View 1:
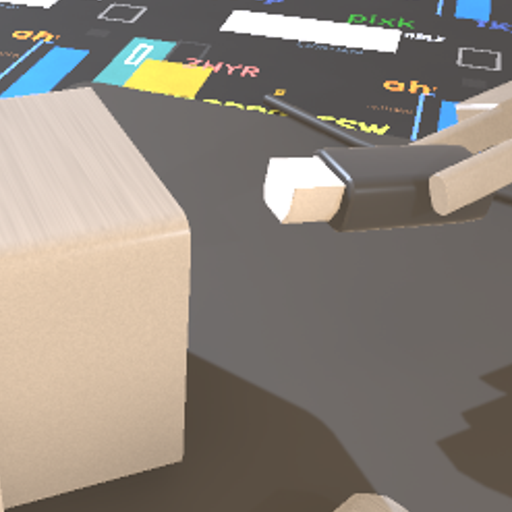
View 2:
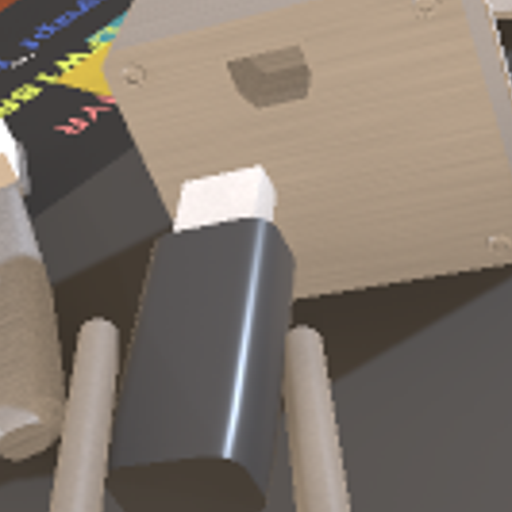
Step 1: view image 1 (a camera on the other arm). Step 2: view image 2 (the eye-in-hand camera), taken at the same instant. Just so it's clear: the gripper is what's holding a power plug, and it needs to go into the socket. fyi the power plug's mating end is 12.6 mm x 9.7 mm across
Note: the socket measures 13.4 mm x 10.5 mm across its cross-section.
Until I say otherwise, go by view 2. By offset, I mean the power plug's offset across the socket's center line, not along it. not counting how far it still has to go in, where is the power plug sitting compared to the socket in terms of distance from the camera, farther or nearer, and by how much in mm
farther, 3 mm
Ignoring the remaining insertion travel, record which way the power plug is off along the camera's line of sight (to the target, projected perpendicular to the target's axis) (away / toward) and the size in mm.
Away, 3 mm
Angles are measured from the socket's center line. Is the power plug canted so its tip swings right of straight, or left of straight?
Left
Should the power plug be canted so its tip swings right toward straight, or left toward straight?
Right
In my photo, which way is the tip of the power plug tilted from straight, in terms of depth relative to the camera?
Toward the camera
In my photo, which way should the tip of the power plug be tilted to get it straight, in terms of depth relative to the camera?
Away from the camera
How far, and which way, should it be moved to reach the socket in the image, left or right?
2 mm right
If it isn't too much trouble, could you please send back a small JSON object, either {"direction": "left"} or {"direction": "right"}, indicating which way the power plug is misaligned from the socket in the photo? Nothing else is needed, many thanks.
{"direction": "left"}
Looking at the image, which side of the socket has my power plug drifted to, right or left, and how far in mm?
Left, 2 mm
